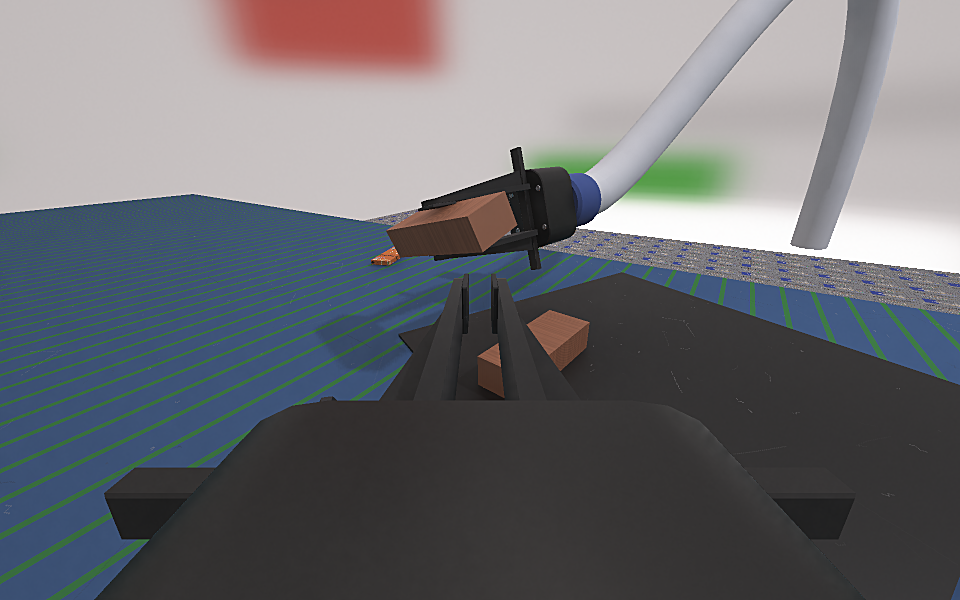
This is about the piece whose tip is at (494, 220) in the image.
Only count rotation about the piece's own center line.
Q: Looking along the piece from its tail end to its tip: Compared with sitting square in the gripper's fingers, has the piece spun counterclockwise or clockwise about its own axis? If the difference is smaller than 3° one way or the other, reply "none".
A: Clockwise
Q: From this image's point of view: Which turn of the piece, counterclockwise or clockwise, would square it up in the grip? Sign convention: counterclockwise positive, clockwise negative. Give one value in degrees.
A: -17
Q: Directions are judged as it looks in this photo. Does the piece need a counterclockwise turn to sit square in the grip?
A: No
